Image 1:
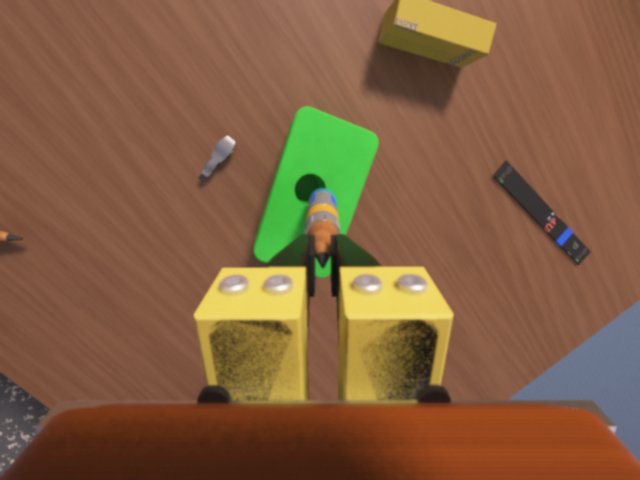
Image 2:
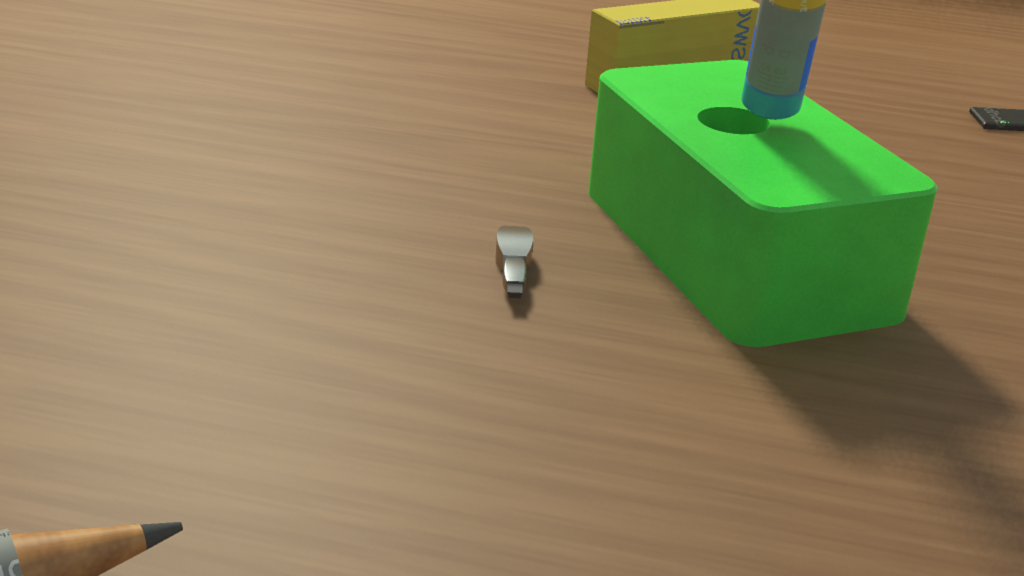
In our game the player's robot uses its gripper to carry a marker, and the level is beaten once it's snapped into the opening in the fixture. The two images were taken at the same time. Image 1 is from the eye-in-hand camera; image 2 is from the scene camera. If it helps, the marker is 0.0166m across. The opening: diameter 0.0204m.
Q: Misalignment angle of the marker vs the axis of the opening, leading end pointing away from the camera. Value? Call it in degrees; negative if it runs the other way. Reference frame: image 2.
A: 13
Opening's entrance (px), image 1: (310, 189)
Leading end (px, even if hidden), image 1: (322, 201)
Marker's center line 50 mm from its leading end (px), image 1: (322, 229)
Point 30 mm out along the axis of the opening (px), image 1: (317, 193)
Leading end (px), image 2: (770, 104)
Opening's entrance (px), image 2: (733, 120)
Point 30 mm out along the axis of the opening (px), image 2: (749, 15)
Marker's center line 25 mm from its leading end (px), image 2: (787, 25)
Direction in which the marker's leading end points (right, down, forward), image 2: [-0.04, 0.73, 0.68]
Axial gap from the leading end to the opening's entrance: 5.6 mm
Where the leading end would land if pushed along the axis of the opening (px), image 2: (767, 123)
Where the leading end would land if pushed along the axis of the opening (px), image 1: (321, 200)
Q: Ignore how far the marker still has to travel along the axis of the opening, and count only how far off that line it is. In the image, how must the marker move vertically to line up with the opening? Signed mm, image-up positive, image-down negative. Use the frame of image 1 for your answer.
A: +6.6 mm
